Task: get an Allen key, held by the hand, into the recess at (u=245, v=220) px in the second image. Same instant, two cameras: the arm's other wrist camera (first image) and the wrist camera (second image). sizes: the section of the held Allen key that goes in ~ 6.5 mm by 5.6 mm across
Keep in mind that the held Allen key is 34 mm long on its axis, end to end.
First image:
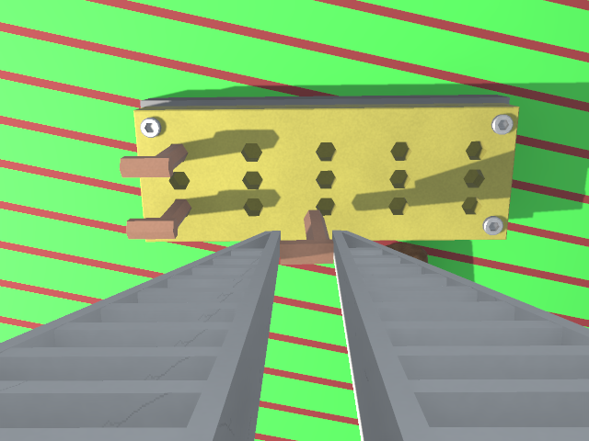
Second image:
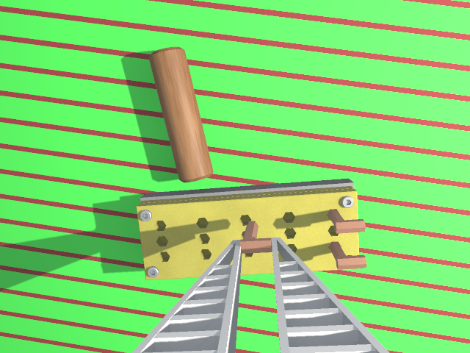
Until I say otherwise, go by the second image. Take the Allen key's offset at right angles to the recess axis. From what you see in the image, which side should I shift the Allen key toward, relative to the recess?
The left

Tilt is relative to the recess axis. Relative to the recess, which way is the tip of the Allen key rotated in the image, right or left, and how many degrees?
Right, 2.5 degrees

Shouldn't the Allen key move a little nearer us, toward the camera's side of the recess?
No
